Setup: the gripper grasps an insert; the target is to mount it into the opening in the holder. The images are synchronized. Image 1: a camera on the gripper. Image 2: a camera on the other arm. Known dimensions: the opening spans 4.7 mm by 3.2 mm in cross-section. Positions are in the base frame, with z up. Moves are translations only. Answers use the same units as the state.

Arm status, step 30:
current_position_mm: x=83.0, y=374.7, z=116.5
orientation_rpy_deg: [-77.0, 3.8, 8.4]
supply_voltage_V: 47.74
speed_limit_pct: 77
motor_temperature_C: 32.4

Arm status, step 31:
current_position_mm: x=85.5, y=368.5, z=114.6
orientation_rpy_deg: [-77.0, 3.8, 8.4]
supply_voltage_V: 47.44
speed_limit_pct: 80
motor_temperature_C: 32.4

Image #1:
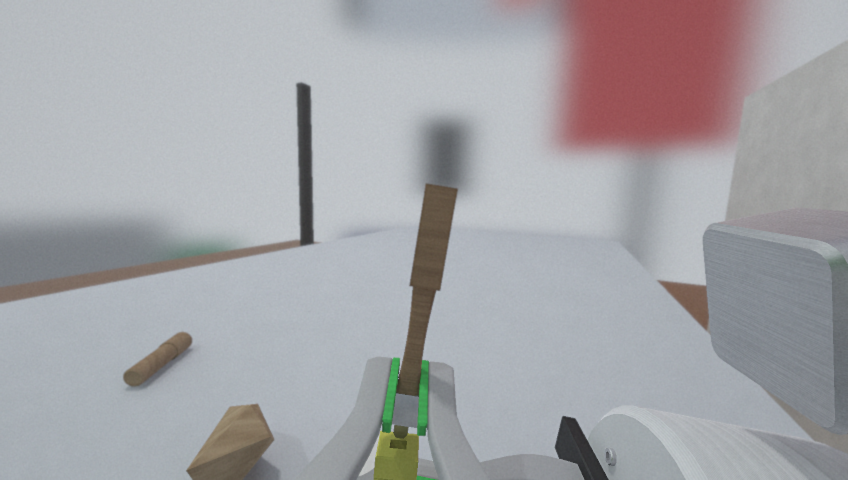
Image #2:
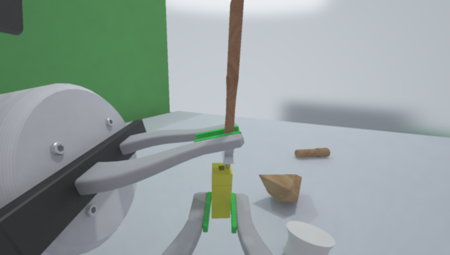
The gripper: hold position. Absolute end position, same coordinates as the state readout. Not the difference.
x=85.5, y=368.5, z=114.6
